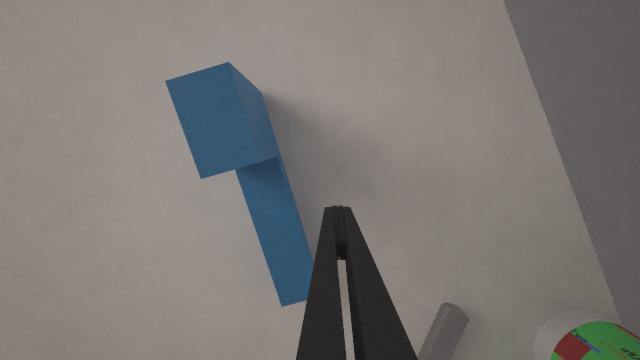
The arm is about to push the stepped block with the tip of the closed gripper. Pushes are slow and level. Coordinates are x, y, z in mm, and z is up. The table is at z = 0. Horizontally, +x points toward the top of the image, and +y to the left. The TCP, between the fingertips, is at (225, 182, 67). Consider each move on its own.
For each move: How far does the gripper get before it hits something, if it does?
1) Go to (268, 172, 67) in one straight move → All the way
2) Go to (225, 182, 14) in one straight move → All the way
